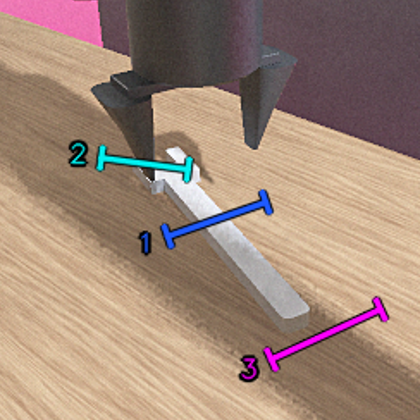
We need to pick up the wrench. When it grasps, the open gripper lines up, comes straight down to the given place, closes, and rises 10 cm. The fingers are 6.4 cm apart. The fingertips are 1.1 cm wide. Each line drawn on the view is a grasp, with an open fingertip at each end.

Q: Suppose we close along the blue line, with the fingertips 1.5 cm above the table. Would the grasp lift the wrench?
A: No.
